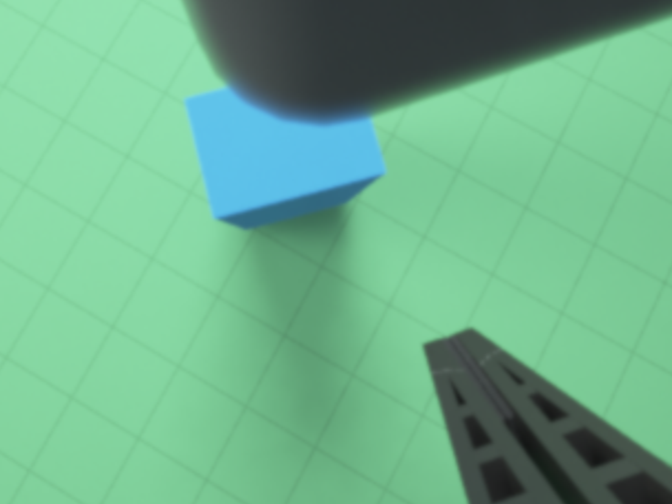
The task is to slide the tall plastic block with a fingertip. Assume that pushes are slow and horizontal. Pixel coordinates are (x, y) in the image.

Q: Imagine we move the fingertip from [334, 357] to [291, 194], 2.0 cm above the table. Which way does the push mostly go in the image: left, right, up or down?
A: up

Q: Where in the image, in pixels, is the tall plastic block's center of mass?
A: [285, 164]

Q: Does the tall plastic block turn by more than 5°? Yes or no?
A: No
